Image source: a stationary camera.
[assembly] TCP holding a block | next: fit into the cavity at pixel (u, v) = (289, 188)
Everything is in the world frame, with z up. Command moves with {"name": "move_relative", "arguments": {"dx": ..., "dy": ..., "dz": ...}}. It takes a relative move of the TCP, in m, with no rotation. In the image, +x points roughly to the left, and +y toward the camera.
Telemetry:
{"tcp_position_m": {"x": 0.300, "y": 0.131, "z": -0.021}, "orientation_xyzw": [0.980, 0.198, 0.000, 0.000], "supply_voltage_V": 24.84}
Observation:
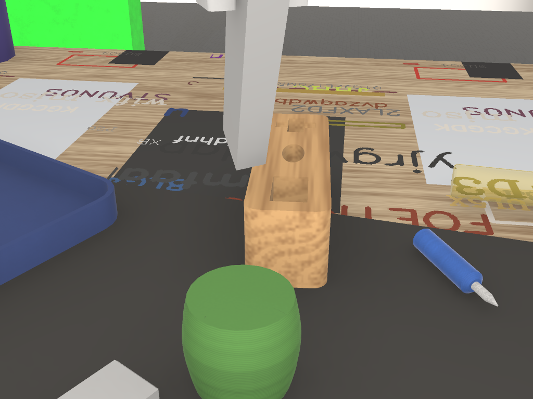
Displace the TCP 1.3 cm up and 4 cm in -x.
{"name": "move_relative", "arguments": {"dx": -0.040, "dy": 0.000, "dz": 0.013}}
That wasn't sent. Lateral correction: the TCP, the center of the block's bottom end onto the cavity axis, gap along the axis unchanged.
{"name": "move_relative", "arguments": {"dx": -0.018, "dy": 0.006, "dz": 0.000}}
